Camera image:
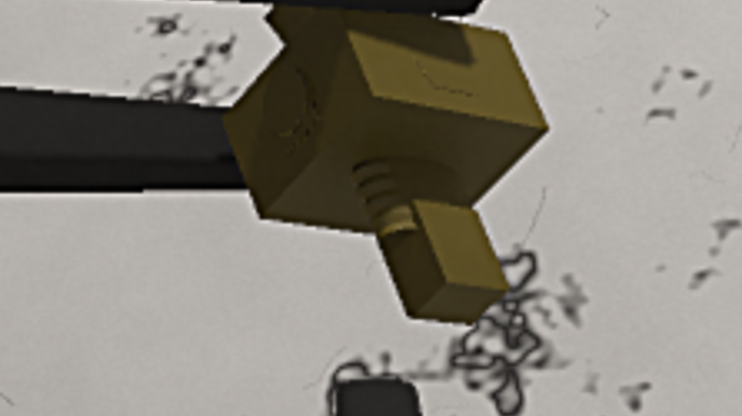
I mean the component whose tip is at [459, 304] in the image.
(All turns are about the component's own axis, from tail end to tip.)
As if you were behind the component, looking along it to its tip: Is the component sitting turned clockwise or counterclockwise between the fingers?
Counterclockwise
